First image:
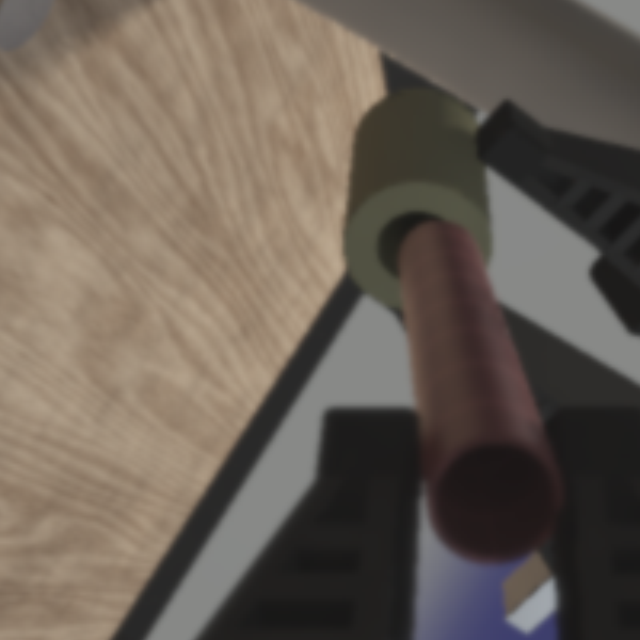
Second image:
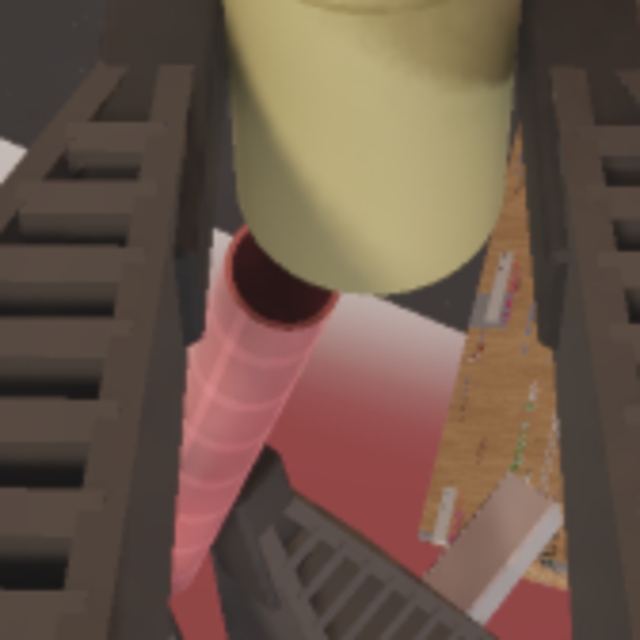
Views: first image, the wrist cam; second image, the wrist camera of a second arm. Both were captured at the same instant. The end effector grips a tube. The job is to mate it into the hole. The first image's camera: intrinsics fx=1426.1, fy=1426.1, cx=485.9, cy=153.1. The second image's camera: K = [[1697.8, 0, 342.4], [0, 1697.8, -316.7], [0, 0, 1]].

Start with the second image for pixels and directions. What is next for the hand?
Swing the tube's tail end 13.0° right and 8.4° toward the camera, pivoting on its tip. Shift the tube 7.2 mm right and 2.6 mm toward the camera. Then slide it straight in.
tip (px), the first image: (439, 260)
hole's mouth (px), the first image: (417, 247)
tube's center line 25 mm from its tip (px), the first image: (452, 315)
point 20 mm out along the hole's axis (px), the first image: (416, 324)
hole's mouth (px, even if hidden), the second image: (370, 178)
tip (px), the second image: (284, 270)
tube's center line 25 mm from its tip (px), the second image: (232, 384)
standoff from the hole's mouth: 16.3 mm
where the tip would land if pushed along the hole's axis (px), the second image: (278, 152)
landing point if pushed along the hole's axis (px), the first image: (438, 202)
